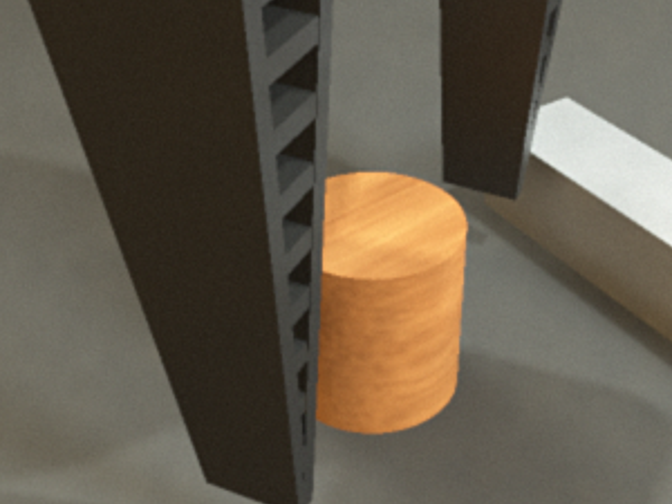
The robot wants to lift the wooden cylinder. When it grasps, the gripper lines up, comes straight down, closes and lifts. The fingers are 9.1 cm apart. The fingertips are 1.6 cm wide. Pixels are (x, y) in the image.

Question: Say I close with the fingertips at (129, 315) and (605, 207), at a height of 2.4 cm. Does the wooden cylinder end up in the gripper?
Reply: Yes.
